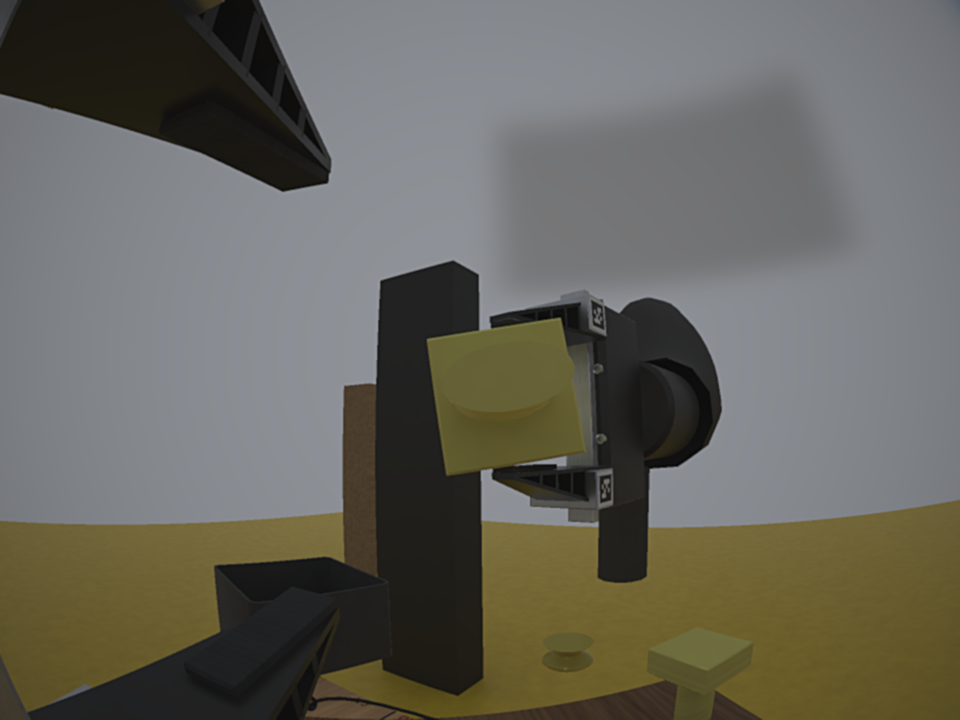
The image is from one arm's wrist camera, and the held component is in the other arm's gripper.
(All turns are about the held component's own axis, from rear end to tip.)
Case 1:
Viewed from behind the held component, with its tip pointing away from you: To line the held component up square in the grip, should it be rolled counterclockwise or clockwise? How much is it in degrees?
8° counterclockwise
